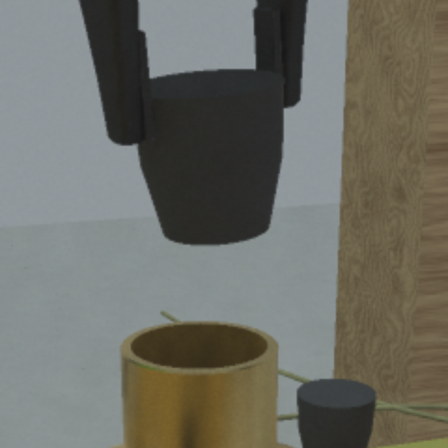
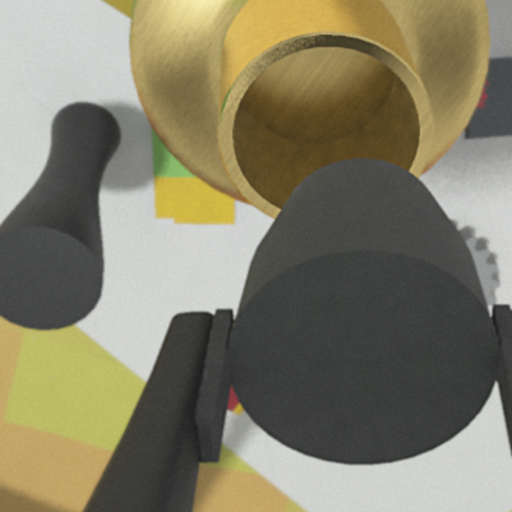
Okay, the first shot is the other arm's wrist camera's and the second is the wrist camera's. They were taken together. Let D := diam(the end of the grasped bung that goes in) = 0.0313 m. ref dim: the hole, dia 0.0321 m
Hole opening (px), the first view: (199, 344)
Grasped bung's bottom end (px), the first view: (216, 228)
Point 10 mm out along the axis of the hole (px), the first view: (198, 303)
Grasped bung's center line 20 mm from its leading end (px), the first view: (210, 139)
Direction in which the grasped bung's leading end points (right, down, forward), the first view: [0.07, 0.91, 0.42]
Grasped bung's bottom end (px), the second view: (361, 230)
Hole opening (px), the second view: (327, 137)
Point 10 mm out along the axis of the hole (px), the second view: (331, 162)
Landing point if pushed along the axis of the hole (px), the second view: (344, 150)
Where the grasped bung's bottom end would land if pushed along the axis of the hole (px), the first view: (216, 345)
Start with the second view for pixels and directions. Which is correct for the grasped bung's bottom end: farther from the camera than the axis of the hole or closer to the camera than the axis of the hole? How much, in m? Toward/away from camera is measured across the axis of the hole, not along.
0.0031 m farther
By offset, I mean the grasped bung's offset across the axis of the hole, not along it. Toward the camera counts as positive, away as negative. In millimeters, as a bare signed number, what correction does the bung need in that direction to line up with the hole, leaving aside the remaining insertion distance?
3.1
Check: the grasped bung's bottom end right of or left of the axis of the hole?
Right
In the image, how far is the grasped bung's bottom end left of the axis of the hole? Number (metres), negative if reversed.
-0.0026
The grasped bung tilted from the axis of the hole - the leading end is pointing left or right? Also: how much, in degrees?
6 deg right
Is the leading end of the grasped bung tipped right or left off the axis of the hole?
Right
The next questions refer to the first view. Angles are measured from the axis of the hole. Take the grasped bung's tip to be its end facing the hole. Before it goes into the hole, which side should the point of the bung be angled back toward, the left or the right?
It should be angled back toward the left.
